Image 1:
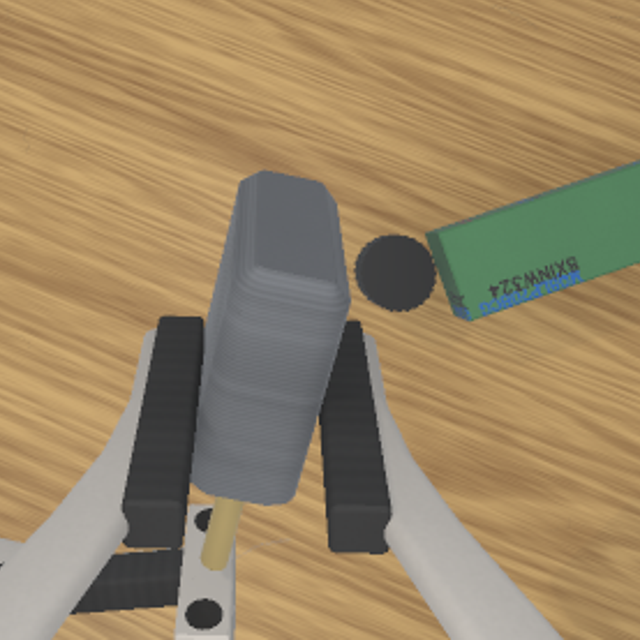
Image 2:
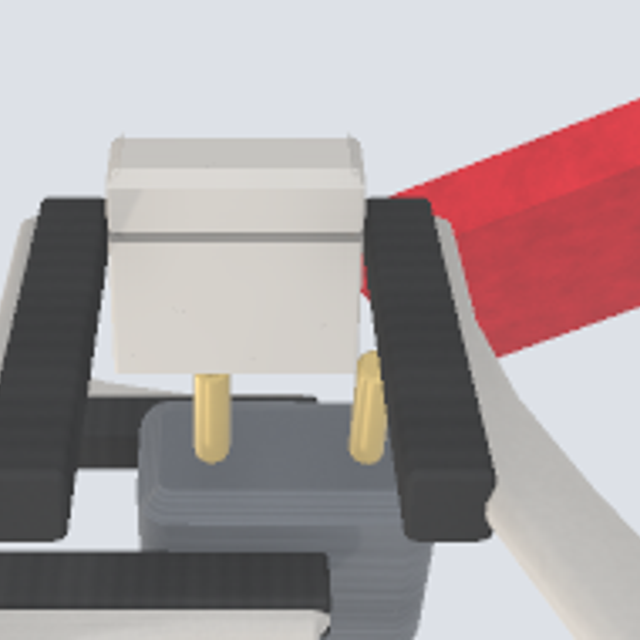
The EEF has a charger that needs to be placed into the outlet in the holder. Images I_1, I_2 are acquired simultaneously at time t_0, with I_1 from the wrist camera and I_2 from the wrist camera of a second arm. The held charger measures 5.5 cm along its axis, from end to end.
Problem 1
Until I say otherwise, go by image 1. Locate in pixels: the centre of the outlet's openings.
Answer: [207, 564]
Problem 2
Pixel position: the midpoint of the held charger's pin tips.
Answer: [216, 516]
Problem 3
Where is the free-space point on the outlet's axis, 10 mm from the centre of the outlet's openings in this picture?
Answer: [207, 513]
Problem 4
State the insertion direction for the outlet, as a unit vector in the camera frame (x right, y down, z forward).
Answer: [-0.01, 0.95, 0.31]
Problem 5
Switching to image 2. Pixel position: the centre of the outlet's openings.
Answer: [235, 349]
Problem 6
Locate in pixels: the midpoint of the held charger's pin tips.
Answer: [294, 363]
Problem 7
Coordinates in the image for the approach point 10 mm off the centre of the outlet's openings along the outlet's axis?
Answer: [235, 413]
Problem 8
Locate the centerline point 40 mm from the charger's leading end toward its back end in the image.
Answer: [283, 539]
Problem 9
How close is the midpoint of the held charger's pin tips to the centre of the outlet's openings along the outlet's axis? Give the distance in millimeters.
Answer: 3.3 mm
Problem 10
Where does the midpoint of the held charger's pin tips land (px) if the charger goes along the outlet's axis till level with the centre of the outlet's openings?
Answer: [294, 342]
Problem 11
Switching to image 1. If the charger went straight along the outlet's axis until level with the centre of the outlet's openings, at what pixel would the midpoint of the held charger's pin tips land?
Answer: [216, 533]
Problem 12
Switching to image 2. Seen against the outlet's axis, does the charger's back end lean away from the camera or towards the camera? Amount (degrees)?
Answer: Away, 12°
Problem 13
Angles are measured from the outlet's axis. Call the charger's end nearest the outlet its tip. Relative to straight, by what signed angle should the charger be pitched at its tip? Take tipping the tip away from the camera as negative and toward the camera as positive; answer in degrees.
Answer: -12°
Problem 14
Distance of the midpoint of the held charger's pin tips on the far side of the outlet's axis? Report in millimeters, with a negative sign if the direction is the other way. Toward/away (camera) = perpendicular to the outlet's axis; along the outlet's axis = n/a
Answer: 1.2
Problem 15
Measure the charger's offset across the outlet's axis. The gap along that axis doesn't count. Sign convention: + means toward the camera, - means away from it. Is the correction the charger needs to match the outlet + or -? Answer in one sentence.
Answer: The correction is +.
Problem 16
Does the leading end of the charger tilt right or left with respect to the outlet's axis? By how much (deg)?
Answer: Right, 1°
